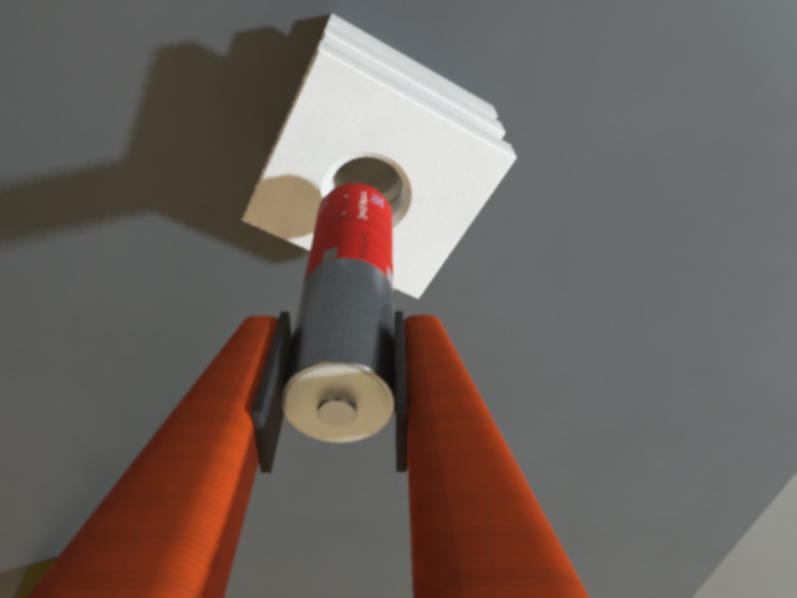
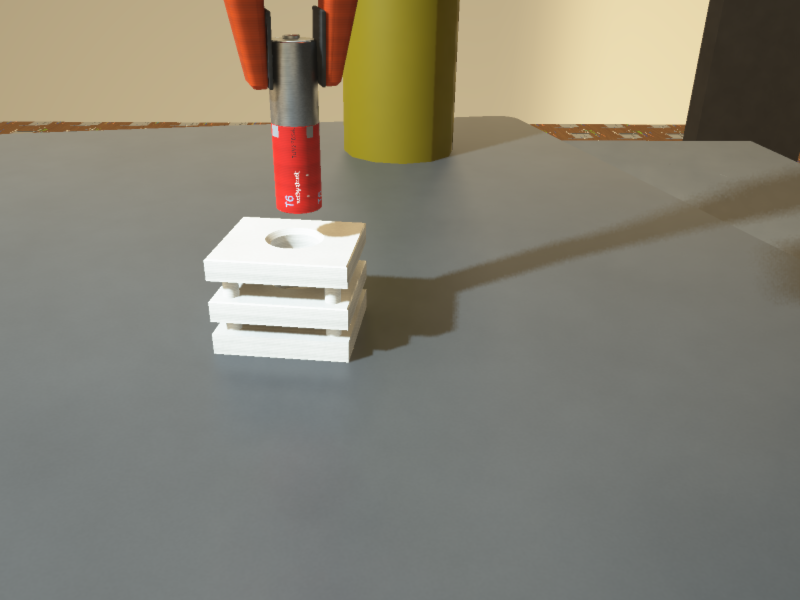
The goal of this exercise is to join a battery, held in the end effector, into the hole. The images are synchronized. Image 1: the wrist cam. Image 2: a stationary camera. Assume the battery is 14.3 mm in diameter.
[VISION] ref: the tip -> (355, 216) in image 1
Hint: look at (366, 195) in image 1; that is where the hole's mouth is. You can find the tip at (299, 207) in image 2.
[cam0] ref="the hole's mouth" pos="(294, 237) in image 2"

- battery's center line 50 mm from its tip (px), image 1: (337, 406)
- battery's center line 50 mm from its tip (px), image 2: (291, 38)
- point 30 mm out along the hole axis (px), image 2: (289, 144)
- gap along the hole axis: 10 mm
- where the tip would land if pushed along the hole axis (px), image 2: (300, 237)
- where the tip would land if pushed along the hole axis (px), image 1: (357, 193)
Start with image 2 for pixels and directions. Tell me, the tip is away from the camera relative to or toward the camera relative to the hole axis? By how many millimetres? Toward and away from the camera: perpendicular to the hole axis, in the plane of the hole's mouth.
0 mm
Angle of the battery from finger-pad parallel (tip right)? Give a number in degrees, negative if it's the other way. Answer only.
0
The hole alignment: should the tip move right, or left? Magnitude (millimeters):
left, 2 mm
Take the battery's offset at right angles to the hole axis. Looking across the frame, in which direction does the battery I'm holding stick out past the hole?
To the right.
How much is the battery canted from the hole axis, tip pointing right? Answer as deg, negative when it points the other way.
0
